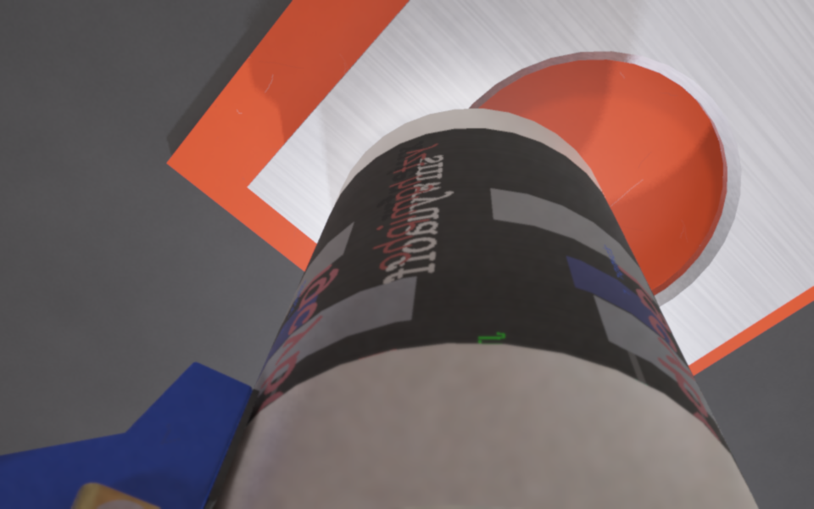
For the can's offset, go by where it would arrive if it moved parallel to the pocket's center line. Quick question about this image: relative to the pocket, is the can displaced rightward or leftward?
It's displaced leftward.

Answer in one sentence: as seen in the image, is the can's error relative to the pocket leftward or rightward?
Its error is leftward.

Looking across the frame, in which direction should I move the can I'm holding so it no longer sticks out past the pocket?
To the right.

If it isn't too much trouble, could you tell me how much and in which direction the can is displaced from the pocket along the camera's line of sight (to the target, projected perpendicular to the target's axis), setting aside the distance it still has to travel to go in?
2 mm away from the camera

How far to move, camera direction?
2 mm toward the camera.
